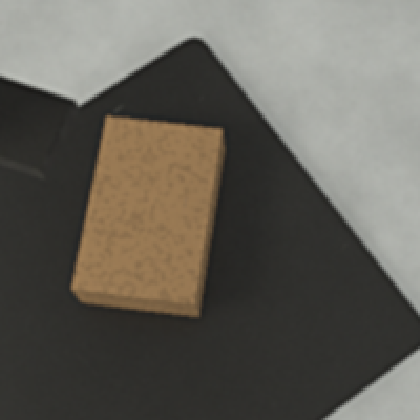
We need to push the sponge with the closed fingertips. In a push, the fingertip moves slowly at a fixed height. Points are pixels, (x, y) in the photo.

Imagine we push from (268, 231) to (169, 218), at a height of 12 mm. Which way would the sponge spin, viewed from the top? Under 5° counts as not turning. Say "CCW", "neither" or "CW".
neither

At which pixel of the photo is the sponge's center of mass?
(152, 215)

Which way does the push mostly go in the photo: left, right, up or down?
left
